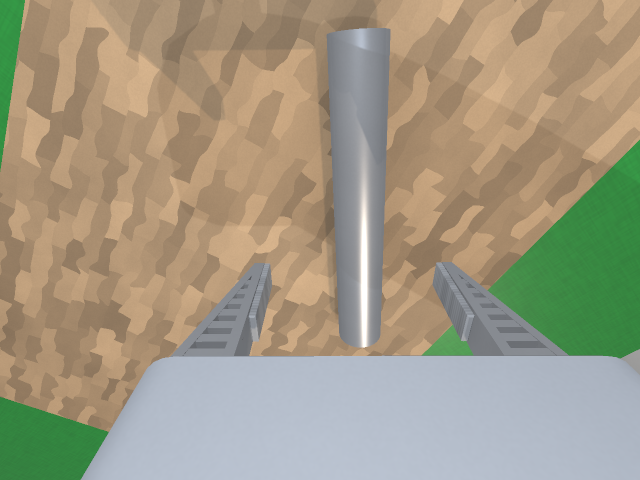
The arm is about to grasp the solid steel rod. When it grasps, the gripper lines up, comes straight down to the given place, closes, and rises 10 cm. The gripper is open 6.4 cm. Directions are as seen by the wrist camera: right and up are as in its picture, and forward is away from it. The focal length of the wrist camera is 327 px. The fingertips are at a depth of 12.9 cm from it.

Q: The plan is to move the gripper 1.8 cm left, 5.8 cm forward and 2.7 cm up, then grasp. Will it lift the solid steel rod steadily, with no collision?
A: No.
